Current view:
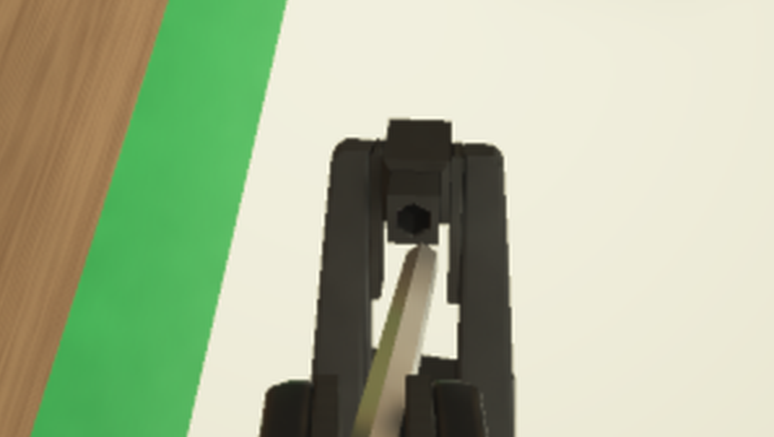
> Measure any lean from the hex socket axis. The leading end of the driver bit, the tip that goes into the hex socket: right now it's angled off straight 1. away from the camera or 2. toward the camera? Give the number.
1
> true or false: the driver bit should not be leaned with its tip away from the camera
true
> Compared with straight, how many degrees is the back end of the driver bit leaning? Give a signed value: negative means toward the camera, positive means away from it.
-16.6°
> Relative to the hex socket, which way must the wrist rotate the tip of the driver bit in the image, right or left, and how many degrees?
Left, 3.3 degrees
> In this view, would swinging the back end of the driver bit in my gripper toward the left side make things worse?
Yes
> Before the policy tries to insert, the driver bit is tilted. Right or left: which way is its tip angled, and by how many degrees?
Right, 3.3 degrees
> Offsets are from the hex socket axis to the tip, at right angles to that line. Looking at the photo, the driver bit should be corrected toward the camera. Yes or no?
No
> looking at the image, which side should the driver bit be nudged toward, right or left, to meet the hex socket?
left
